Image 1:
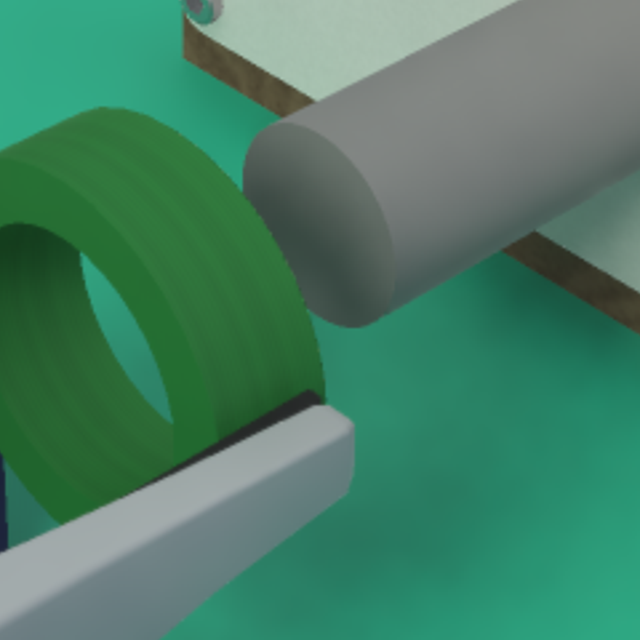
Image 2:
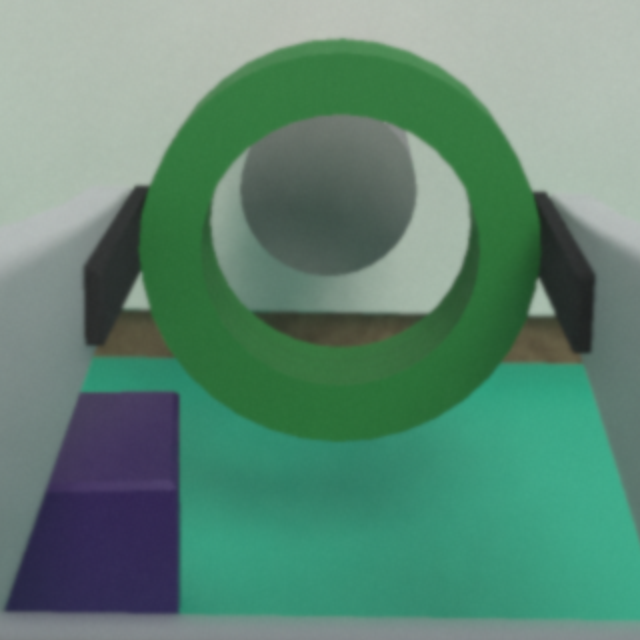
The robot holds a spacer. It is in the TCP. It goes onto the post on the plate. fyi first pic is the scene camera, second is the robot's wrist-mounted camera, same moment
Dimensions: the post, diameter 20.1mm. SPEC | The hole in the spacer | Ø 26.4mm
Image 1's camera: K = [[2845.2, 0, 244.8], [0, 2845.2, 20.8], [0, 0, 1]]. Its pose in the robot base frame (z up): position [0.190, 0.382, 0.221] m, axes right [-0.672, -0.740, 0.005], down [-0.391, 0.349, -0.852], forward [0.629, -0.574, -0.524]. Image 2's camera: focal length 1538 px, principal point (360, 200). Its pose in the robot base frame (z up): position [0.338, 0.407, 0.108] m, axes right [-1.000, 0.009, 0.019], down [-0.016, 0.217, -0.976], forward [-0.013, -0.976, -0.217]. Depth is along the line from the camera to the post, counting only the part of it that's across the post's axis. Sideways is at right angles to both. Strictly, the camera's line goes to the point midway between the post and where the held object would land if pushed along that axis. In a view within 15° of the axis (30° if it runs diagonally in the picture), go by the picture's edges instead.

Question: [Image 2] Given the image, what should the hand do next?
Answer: It's lined up and straight, so slide it straight on.
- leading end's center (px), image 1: (176, 310)
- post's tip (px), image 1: (317, 226)
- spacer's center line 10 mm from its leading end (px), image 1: (87, 358)
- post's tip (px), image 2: (328, 190)
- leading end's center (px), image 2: (340, 223)
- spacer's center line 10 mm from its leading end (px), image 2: (340, 248)
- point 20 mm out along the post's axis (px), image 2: (326, 232)
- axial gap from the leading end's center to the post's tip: 0.0180 m
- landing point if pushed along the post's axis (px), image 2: (341, 186)
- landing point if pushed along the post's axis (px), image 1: (328, 228)
